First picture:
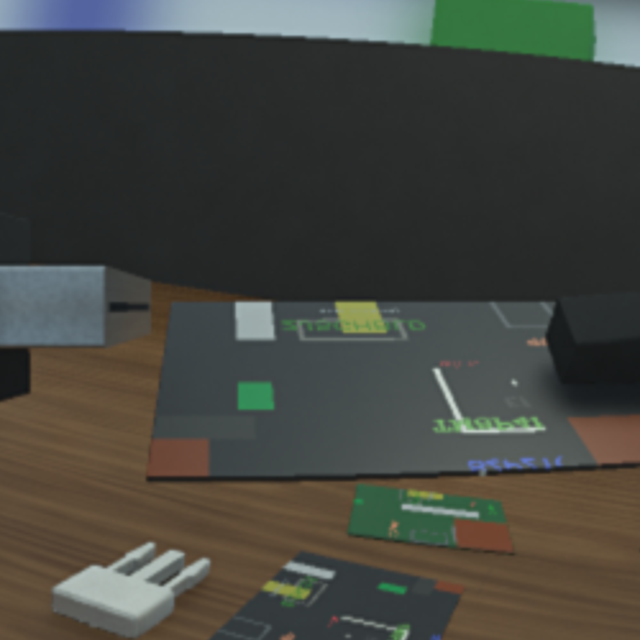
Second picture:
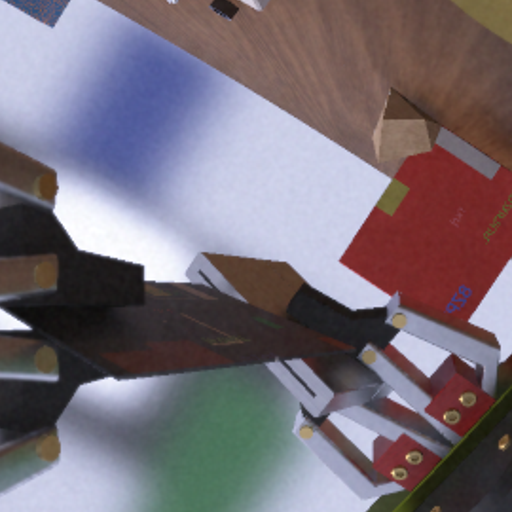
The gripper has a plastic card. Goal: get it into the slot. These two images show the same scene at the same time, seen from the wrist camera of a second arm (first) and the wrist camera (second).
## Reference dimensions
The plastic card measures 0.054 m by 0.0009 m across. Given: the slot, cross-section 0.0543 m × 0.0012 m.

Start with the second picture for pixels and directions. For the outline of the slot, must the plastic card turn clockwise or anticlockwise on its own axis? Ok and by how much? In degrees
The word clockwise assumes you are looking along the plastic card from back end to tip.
Clockwise, 22 deg
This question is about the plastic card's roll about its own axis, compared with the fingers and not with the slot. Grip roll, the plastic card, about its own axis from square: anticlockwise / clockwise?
Clockwise
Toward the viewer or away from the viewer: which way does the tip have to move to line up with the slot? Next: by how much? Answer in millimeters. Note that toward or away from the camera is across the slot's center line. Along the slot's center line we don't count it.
Away, 10 mm
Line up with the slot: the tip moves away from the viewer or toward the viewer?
Away
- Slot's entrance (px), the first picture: (133, 307)
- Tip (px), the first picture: (160, 375)
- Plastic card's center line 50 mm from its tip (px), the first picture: (504, 372)
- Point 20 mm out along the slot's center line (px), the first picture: (269, 307)
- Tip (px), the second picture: (273, 315)
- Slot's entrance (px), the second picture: (253, 330)
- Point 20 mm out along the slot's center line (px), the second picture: (212, 332)
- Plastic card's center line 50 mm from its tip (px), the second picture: (152, 316)
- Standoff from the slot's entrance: 4 mm
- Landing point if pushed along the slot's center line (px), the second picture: (281, 315)
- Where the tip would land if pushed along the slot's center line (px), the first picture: (130, 375)
